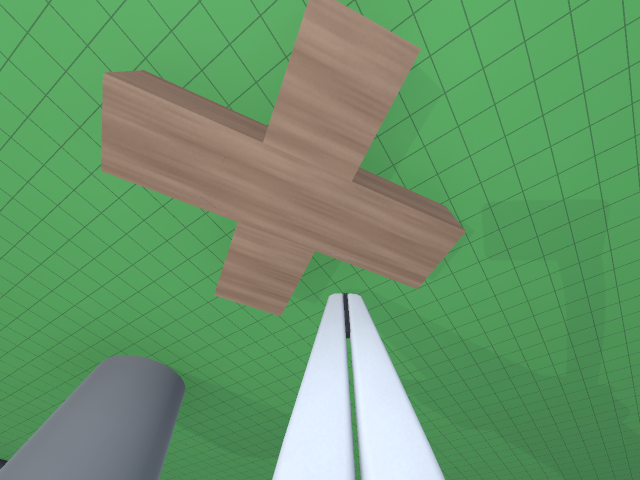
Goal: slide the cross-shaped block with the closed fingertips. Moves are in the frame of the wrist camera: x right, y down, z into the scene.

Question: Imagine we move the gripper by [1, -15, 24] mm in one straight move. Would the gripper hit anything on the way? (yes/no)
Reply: yes
